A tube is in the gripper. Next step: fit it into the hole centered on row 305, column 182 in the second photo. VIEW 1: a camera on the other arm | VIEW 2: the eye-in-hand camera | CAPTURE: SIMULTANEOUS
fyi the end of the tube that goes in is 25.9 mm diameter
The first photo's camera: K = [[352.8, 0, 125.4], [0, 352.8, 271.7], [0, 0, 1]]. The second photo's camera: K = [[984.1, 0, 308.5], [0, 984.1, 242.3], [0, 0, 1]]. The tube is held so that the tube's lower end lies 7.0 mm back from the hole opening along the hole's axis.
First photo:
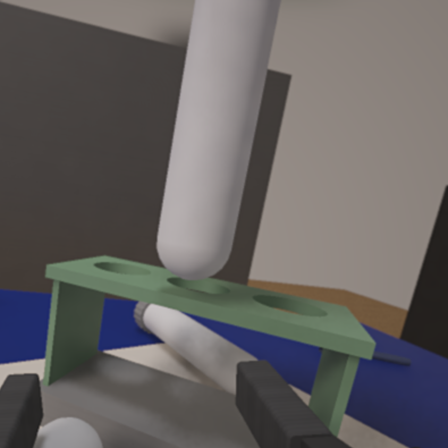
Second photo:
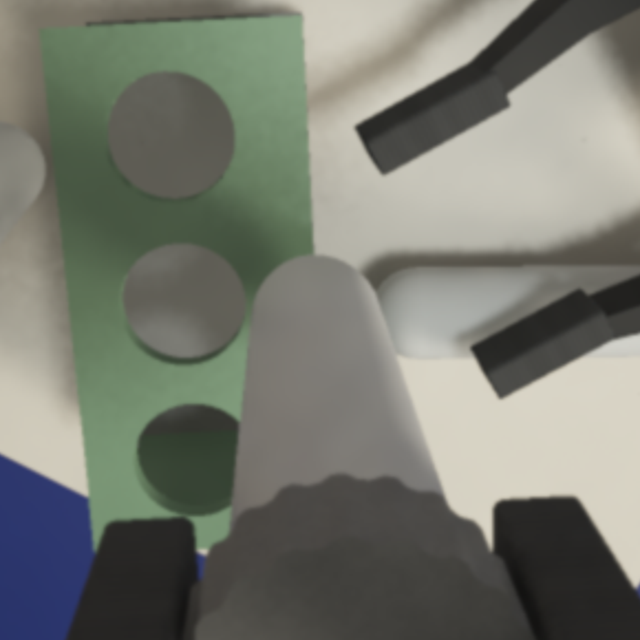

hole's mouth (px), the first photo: [197, 284]
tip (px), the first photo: [187, 278]
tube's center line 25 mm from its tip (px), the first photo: [200, 208]
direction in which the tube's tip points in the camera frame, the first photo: [-0.14, 0.97, 0.18]
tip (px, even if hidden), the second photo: [313, 301]
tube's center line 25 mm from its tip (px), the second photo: [318, 338]
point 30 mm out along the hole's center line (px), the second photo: [167, 349]
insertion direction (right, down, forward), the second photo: [-0.03, -0.22, 0.98]
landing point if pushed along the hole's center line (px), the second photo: [312, 292]
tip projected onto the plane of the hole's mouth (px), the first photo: [184, 297]
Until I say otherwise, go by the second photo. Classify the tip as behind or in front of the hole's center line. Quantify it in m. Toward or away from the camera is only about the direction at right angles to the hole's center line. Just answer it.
in front, 0.0063 m
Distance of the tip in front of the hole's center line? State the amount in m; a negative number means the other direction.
0.0063
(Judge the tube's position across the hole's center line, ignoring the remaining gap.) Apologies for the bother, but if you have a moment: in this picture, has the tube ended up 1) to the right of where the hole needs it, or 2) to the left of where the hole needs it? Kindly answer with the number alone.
1
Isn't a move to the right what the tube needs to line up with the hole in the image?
No
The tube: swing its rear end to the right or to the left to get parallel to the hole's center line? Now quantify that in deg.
0°
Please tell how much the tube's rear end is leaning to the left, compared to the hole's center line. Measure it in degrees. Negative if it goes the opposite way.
0
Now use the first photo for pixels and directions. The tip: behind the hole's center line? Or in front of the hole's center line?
in front
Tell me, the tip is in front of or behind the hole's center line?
in front
